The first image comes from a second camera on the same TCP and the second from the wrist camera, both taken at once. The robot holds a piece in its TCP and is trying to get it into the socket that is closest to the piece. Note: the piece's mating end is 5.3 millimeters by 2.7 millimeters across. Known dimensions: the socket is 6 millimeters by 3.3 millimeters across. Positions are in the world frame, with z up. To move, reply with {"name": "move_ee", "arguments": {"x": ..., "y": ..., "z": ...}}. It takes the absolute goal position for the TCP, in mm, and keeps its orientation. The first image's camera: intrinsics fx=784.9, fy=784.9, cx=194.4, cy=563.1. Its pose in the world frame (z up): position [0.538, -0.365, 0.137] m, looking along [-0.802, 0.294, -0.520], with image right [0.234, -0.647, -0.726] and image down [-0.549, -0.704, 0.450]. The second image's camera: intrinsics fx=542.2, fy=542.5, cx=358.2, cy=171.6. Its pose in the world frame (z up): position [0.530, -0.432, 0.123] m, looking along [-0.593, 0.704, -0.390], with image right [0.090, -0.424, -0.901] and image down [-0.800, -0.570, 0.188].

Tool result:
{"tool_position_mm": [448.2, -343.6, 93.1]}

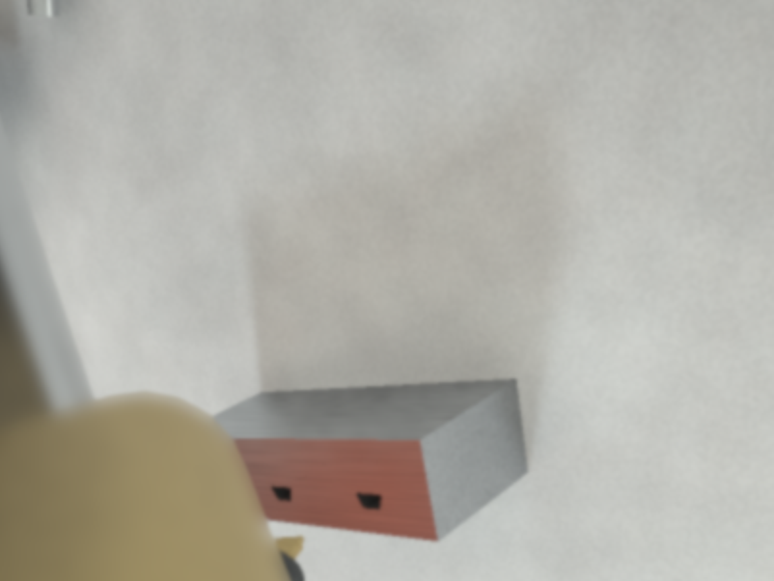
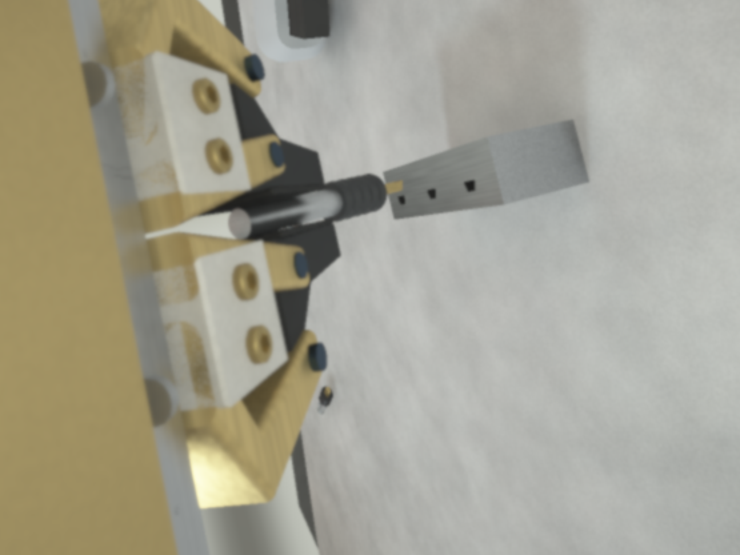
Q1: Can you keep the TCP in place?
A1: {"name": "move_ee", "arguments": {"x": 448.2, "y": -343.6, "z": 93.1}}
